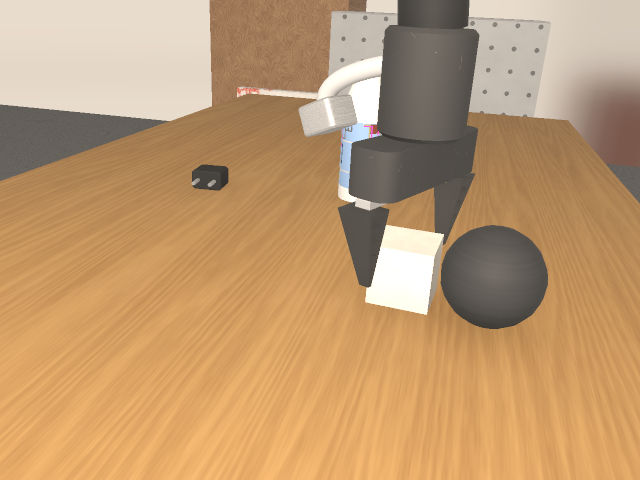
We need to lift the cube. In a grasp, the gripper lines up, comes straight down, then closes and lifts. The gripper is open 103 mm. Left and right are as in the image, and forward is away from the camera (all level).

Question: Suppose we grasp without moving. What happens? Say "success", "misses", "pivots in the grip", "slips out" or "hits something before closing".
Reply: success
